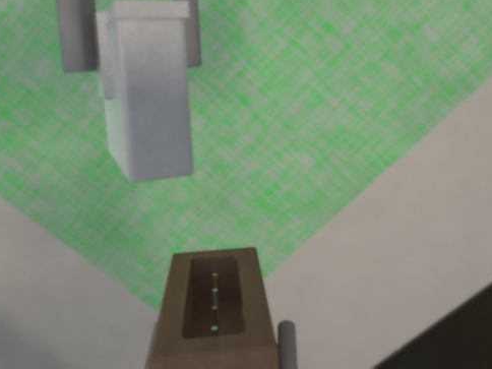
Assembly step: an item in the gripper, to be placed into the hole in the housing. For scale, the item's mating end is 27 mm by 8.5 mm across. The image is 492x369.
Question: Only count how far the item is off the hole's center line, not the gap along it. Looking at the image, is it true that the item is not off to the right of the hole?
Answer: Yes

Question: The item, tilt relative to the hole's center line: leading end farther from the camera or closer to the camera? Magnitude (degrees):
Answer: 0.0°

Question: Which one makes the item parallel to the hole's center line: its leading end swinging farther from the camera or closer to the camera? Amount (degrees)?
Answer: 0.0°

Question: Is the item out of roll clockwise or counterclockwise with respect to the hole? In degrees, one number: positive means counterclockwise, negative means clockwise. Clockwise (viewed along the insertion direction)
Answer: +17.5

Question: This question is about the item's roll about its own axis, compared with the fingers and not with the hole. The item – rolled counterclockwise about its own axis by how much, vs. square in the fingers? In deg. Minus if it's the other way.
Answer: +17.5

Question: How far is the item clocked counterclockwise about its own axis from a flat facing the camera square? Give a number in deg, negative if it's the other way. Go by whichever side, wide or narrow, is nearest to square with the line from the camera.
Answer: +8.8
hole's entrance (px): (214, 289)
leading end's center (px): (145, 161)
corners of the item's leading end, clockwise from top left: (108, 151), (156, 145), (195, 175), (130, 184)
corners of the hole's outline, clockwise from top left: (190, 258), (237, 254), (246, 333), (180, 339)
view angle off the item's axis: 79.0°
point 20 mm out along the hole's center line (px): (206, 169)
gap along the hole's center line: 21.9 mm
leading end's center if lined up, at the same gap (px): (206, 157)
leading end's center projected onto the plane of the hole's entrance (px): (156, 295)
